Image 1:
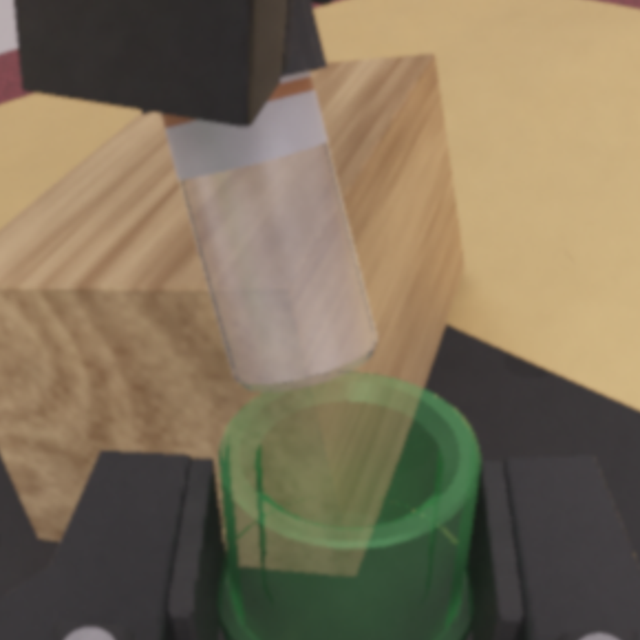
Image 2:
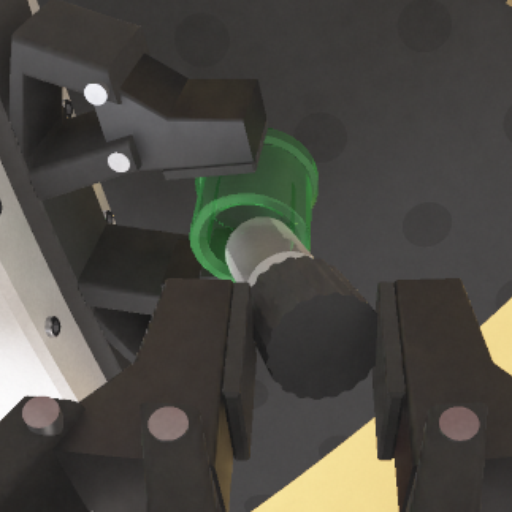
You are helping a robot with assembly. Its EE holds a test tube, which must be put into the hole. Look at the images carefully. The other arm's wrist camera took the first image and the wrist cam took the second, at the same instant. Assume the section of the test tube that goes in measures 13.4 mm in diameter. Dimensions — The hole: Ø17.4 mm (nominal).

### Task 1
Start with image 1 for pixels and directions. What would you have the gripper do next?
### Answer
Swing the test tube's rear end 15° right and 21° closer to the camera, pivoting on its leading end. Move the test tube 3.9 mm right and 3.4 mm closer to the camera. Then slide it straight in.
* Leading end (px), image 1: (308, 366)
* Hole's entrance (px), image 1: (349, 449)
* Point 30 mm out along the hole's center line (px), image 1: (357, 151)
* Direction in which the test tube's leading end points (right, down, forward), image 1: [0.24, 0.97, 0.10]
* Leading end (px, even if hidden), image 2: (259, 249)
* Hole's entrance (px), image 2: (249, 243)
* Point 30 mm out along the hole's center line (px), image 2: (237, 358)
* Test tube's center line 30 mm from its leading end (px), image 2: (306, 318)
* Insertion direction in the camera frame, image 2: [0.00, -0.45, 0.89]
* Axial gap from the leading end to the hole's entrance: 6.9 mm
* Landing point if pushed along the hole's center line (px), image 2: (262, 226)
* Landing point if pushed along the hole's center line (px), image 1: (308, 424)
